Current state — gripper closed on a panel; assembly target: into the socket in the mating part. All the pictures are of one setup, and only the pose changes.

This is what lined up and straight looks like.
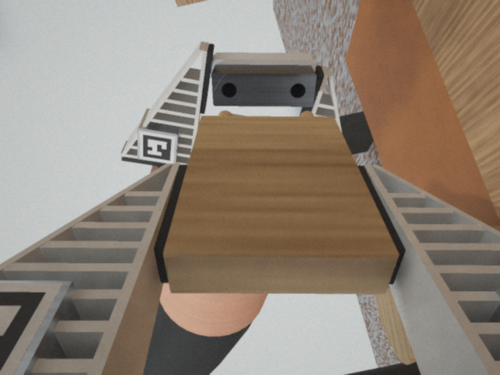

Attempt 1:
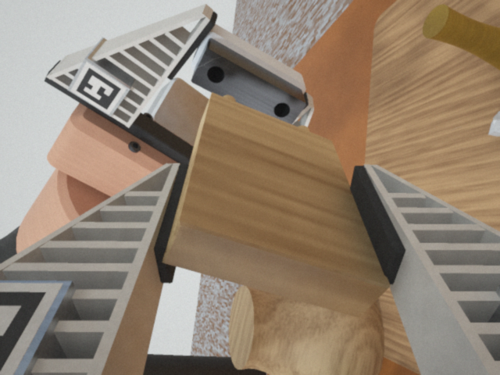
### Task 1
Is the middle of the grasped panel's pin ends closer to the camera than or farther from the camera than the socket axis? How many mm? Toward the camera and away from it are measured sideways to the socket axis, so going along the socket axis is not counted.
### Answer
Farther, 3.0 mm

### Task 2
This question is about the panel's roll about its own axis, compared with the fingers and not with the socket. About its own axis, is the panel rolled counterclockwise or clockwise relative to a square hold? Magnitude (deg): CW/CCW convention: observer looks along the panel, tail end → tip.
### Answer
Clockwise, 23 deg

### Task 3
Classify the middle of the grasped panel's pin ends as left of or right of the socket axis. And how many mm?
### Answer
Right, 4.7 mm

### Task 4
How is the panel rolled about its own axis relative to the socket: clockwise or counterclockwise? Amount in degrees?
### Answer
Counterclockwise, 7 deg

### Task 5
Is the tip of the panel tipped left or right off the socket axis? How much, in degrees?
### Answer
0 deg
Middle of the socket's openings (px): (250, 93)
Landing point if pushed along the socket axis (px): (264, 100)
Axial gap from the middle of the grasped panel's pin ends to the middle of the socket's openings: 11.5 mm

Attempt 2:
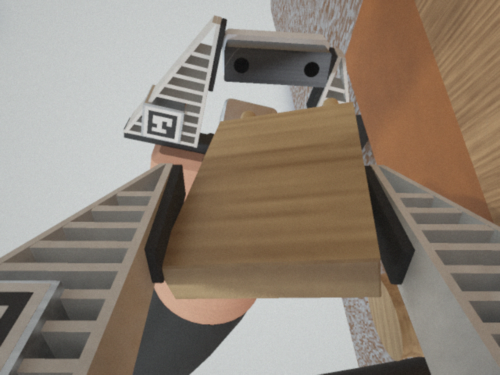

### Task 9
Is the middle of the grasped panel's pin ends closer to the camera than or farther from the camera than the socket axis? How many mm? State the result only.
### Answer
Farther, 5.8 mm

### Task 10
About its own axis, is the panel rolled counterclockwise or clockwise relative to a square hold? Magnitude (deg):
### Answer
Counterclockwise, 14 deg

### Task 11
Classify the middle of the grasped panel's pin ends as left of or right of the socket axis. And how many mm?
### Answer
Right, 0.9 mm

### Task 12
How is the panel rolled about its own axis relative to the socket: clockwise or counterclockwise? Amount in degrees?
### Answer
Counterclockwise, 17 deg

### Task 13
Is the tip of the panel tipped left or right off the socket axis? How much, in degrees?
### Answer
Right, 9 deg
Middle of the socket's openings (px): (276, 67)
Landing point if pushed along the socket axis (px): (282, 82)
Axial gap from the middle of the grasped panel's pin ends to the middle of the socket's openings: 25.9 mm

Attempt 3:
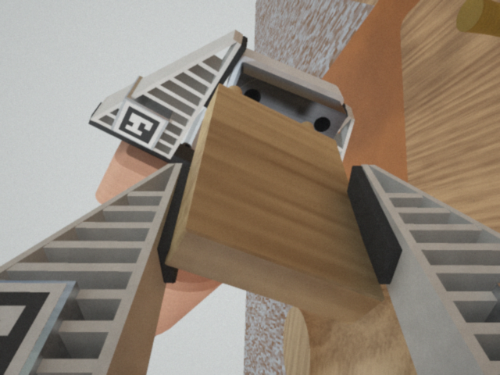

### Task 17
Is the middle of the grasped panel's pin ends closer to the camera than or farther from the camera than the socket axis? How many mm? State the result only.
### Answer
Closer, 4.0 mm

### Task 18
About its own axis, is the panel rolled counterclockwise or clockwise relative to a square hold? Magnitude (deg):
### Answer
Clockwise, 27 deg

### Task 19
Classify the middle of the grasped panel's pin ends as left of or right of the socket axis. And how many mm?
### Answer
Left, 5.2 mm

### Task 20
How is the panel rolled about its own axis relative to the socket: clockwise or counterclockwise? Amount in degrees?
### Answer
Clockwise, 5 deg

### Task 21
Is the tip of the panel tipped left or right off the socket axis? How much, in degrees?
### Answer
Right, 1 deg
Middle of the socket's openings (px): (287, 111)
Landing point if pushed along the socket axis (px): (270, 102)
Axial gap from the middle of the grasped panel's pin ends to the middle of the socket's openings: 5.9 mm
